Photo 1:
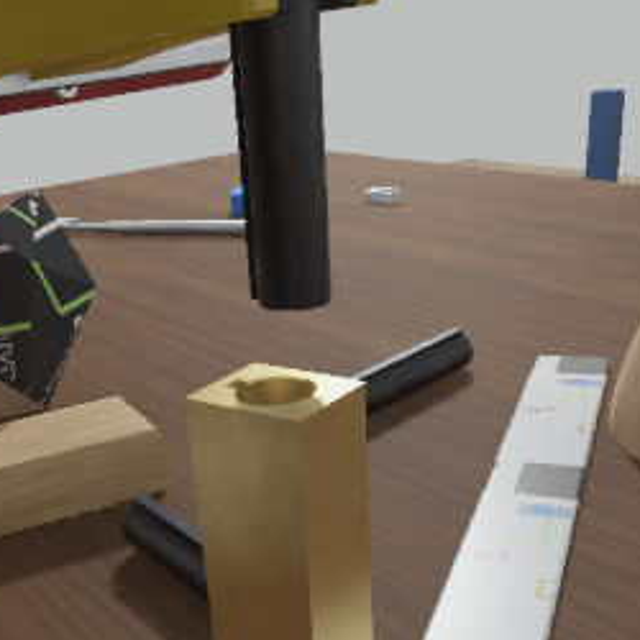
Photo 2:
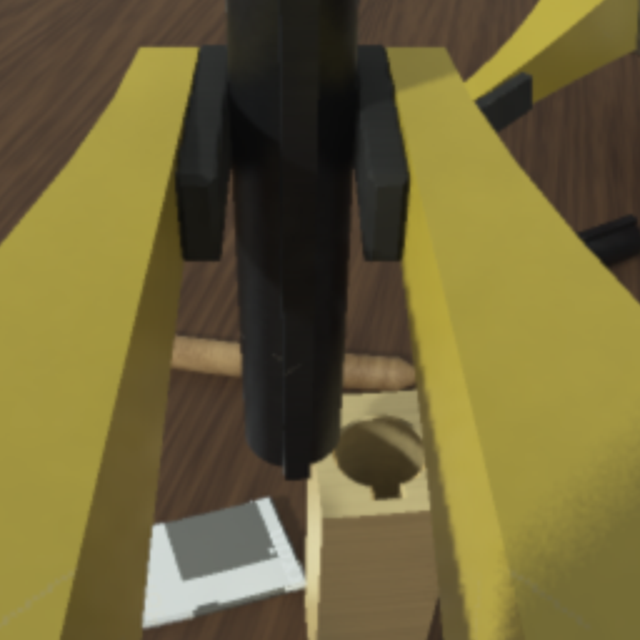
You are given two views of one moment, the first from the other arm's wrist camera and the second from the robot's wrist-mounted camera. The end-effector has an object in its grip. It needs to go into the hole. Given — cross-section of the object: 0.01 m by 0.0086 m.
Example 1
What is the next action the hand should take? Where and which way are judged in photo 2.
Move the object 8.4 mm to the right and 4.1 mm away from the viewer. Then guide it straight in.
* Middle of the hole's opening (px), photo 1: [274, 389]
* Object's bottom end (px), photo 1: [295, 300]
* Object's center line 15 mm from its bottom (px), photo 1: [287, 167]
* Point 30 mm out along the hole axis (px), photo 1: [253, 105]
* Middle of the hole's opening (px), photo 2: [381, 450]
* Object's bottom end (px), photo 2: [292, 431]
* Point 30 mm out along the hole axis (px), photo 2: [403, 217]
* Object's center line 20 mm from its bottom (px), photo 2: [292, 269]
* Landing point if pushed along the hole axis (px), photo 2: [292, 478]
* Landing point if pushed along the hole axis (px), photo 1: [299, 362]
